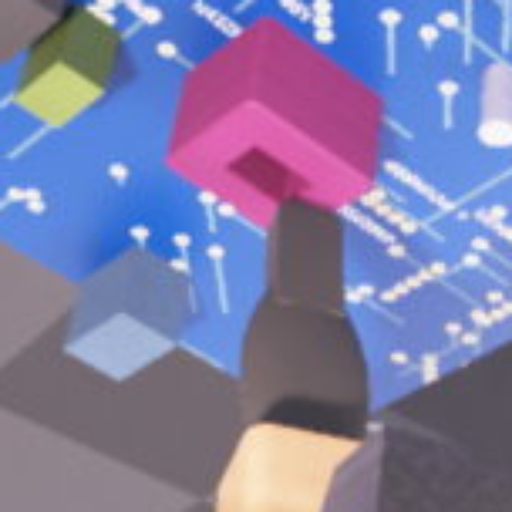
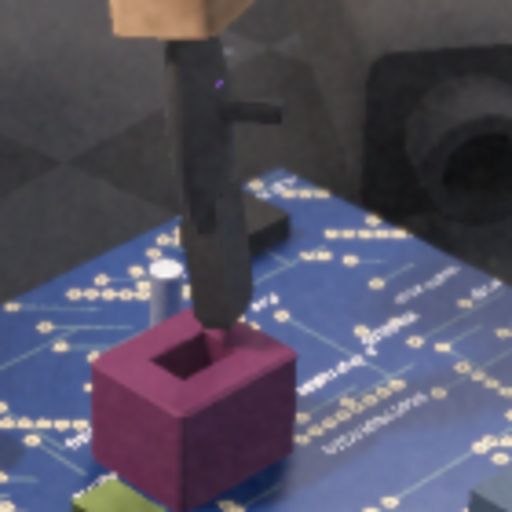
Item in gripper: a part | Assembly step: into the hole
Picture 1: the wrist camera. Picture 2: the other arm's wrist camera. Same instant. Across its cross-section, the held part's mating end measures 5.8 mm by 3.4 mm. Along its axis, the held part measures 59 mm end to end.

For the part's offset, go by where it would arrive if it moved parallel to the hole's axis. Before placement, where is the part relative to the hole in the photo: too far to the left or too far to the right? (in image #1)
It's too far to the right.

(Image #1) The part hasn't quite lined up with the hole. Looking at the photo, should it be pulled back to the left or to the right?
It should be pulled back to the left.

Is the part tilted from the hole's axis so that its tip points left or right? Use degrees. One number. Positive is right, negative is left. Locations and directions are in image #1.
-6

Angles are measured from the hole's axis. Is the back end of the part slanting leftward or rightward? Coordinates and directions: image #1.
It slants rightward.

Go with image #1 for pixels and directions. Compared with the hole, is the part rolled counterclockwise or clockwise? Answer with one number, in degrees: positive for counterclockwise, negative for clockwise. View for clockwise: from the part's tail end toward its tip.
23

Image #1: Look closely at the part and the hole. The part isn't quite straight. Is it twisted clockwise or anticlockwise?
anticlockwise

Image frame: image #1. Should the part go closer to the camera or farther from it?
Closer

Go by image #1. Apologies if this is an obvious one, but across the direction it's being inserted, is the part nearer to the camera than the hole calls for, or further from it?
further

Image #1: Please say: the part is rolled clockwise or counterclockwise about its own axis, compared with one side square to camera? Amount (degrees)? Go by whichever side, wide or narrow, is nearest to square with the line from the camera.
Clockwise, 19°

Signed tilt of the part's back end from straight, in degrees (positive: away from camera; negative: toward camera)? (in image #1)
-8°
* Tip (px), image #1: [304, 214]
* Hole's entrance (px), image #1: [269, 177]
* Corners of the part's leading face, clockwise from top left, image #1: [285, 198], [331, 210], [322, 230], [276, 219]
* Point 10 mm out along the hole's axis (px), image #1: [253, 269]
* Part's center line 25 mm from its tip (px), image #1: [305, 441]
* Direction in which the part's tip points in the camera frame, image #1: [-0.05, -0.66, 0.75]
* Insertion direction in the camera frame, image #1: [0.07, -0.74, 0.66]
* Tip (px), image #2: [226, 318]
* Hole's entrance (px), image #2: [194, 354]
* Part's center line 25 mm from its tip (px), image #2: [192, 50]
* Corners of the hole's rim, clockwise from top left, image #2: [149, 359], [204, 330], [238, 349], [183, 379]
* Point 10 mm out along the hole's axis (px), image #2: [194, 256]
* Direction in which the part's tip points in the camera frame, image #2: [0.14, 0.88, 0.45]
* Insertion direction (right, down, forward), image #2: [0.02, 0.82, 0.57]
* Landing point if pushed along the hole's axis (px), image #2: [225, 335]
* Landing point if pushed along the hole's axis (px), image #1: [306, 199]

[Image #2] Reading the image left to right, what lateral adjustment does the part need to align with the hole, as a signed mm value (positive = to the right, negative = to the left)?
-2.7 mm
